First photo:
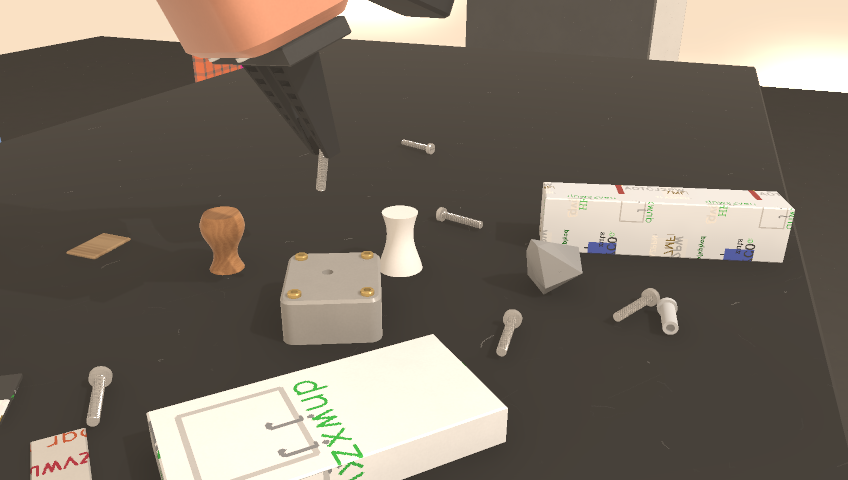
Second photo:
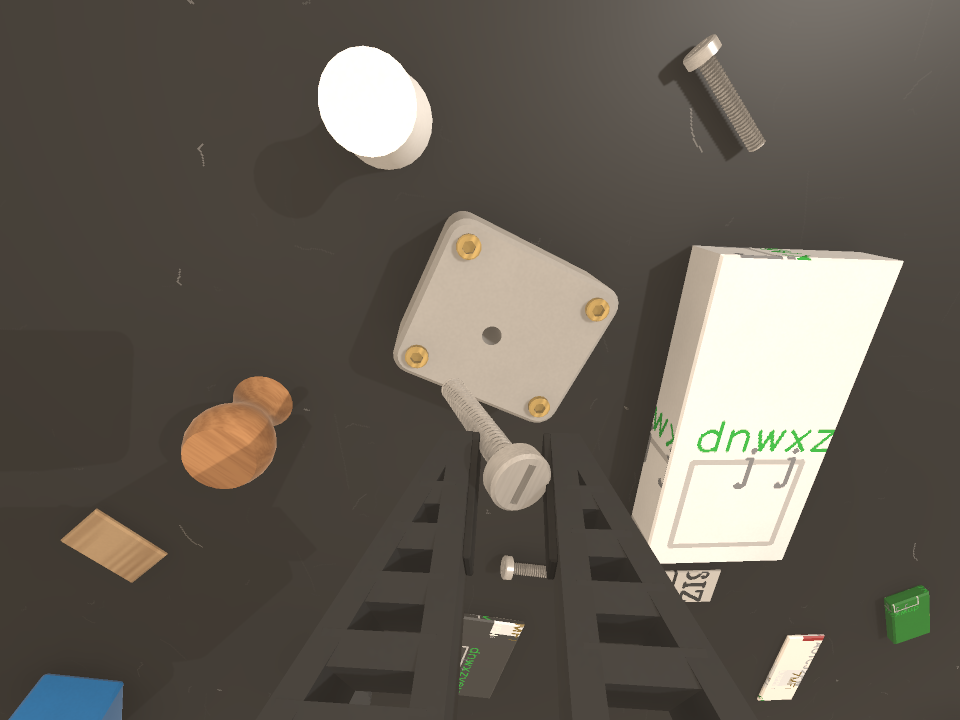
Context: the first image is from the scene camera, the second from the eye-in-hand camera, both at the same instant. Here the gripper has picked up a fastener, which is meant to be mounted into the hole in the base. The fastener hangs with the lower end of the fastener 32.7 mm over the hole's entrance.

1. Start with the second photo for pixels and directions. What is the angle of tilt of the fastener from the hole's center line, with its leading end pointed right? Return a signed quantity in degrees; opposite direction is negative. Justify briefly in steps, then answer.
Leading end at (452,388)
20 mm back along its center line: (498,451)
If it were straight, that would be at (456,459)
The difference has a component of 42.6 px right
At about 7.94 px/mm, that's 42.6 / 7.94 = 5.4 mm
Its tail end leans asin(5.4 / 20) = 16° that way, so its leading end points left
Final answer: -16

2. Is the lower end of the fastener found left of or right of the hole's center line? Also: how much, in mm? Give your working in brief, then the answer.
Leading end at (452,388), hole at (491,335)
Gap along the axis ≈ 32.7 mm
Pushed straight in, it lands at (448,324)
Its miss has a component of 40.3 px left
Scale that way ≈ 4.28 px/mm
Offset = 40.3 / 4.28 = 9.4 mm
Final answer: Left, 9.4 mm

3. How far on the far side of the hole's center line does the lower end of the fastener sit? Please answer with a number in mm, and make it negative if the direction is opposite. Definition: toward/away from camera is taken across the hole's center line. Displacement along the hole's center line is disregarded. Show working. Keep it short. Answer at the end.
The second photo: leading end at (452,388), hole at (491,335)
The first photo: leading end at (320,188), hole at (327,272)
Let g be the gap along the axis, d the offset away from the second photo's camera, and s the offset to the right in the second photo
s ≈ -9.4 mm
In the second photo it looks 6.3 mm out along the axis: 0.36 g + 0.93 d + 0.11 s = 6.3
In the first photo it looks 34.0 mm out along the axis: 0.89 g - 0.24 d - 0.38 s = 34.0
Solving: g = 32.9 mm, d = -4.8 mm
Final answer: -4.8
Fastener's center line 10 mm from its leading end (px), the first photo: (322,167)
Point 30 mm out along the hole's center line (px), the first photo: (324,204)
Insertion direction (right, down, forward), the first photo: [-0.01, 0.91, 0.41]
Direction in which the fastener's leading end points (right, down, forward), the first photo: [-0.16, 0.79, 0.60]
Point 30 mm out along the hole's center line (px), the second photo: (509,394)
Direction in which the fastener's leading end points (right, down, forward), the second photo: [-0.35, -0.35, 0.87]
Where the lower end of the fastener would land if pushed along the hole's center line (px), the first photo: (324,261)

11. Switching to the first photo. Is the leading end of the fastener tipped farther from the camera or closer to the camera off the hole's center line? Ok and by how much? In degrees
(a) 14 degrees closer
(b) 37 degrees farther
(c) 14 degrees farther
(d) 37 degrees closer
c

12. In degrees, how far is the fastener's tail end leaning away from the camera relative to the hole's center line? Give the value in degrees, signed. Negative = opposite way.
-14

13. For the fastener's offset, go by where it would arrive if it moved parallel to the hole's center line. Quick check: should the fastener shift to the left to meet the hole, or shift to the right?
It should shift to the right.
